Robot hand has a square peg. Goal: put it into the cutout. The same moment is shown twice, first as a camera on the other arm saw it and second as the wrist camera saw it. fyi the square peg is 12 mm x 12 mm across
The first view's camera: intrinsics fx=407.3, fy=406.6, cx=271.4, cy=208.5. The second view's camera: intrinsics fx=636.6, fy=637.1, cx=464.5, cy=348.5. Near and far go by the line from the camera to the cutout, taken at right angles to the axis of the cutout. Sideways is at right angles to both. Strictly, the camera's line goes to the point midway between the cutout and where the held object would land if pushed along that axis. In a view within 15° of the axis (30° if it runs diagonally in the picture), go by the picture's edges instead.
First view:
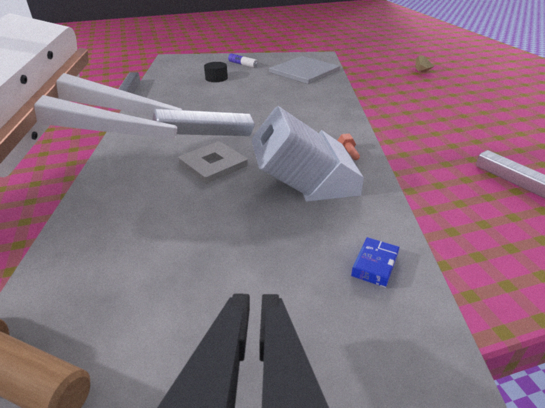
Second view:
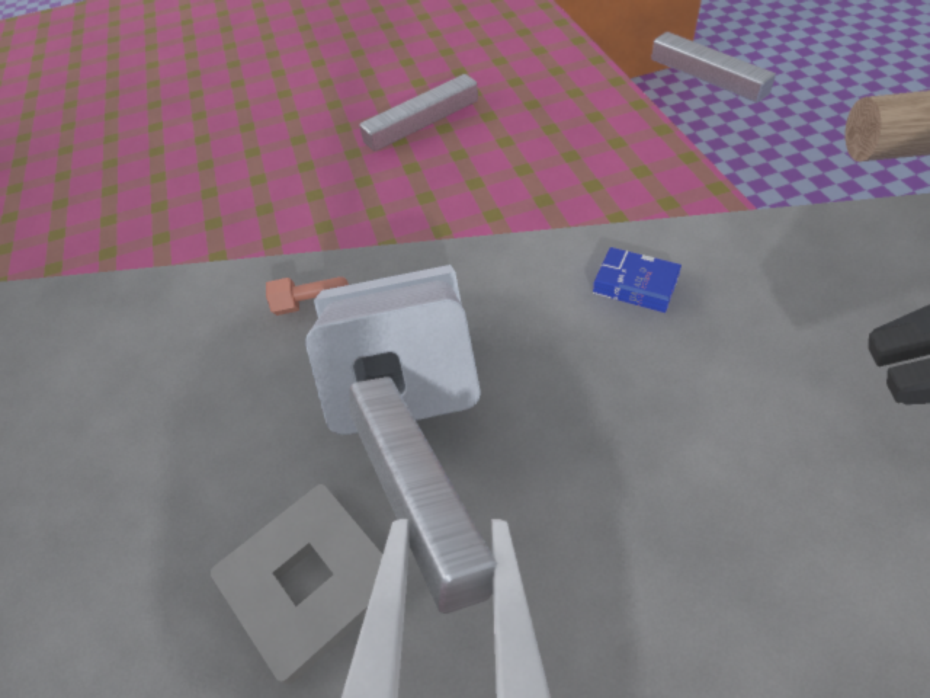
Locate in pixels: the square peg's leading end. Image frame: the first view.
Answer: (250, 125)
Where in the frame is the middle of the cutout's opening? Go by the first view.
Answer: (266, 134)
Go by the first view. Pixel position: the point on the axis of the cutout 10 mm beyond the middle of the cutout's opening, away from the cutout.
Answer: (255, 127)
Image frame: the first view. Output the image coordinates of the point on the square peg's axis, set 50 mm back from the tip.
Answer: (179, 122)
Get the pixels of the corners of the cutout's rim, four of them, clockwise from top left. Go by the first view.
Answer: (270, 123), (273, 131), (262, 146), (259, 137)
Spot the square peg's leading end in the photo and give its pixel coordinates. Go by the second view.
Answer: (370, 396)
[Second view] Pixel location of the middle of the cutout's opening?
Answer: (379, 377)
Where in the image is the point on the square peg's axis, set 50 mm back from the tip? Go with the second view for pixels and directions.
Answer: (439, 530)
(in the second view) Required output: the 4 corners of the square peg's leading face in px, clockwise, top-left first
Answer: (351, 383), (389, 377), (388, 407), (351, 414)
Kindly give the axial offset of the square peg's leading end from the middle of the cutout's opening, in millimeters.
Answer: 13.0 mm
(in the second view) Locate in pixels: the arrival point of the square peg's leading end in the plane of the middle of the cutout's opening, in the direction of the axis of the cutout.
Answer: (372, 382)
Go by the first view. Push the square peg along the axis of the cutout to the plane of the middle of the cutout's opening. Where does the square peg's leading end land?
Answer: (265, 134)
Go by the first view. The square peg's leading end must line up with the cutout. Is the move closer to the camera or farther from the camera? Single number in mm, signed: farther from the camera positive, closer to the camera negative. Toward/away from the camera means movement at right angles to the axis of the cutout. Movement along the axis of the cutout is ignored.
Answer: -2.5
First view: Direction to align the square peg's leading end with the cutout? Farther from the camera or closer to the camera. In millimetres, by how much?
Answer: closer, 2.5 mm
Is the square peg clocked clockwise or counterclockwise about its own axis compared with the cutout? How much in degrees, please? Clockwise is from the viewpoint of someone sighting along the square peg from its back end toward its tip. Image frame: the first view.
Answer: clockwise, 11°
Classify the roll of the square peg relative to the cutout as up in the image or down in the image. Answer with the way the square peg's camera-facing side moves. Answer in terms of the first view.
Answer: down
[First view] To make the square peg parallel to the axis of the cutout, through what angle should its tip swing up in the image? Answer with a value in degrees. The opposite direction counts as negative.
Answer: -26
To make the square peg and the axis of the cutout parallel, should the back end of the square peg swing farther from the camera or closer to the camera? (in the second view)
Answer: closer
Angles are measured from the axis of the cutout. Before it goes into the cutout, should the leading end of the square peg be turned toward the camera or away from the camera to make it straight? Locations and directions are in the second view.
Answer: away
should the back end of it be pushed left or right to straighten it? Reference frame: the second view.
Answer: left
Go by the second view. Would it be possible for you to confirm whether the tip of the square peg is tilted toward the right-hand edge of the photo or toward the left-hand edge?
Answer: It is tilted toward the left-hand edge.
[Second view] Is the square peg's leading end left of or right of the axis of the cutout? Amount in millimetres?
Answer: left, 1.8 mm
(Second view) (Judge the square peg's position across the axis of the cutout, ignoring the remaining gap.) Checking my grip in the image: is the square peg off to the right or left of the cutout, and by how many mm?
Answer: Left, 1.8 mm
